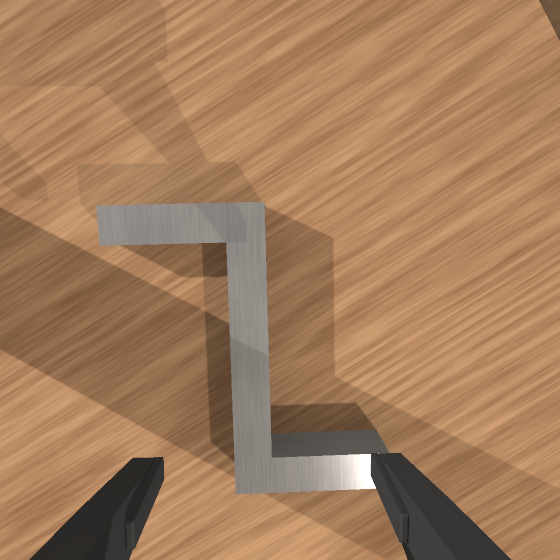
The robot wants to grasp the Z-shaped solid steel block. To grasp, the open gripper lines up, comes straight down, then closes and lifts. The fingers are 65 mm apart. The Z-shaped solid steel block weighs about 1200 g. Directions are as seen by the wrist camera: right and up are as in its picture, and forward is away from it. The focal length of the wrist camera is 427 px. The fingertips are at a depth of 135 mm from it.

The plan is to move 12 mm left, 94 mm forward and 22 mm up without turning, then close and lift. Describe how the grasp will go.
It's held firmly, and lifts cleanly.

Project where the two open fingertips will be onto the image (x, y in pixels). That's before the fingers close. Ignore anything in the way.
(190, 349) and (311, 348)

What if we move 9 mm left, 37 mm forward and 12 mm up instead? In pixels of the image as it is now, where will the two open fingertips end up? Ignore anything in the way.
(166, 395) and (328, 393)

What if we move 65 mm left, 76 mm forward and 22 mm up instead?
(73, 355) and (206, 354)

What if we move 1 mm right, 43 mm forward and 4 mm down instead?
(194, 430) and (351, 428)

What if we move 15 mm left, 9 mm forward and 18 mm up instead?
(127, 402) and (321, 399)
